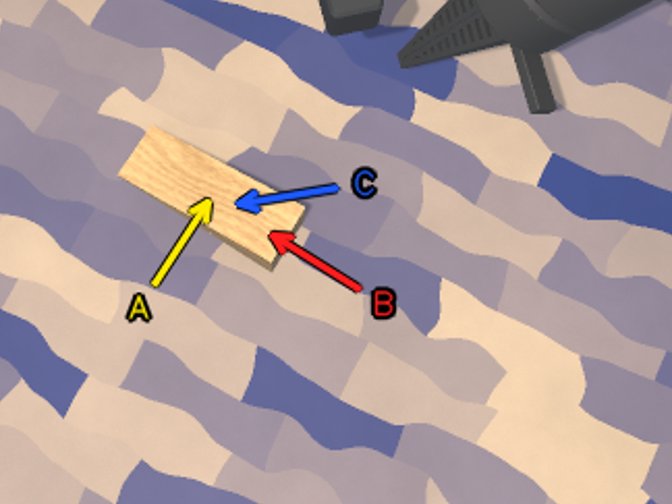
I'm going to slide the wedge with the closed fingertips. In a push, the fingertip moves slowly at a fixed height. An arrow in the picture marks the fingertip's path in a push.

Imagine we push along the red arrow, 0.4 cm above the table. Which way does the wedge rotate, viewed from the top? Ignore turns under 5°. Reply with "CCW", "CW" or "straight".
straight
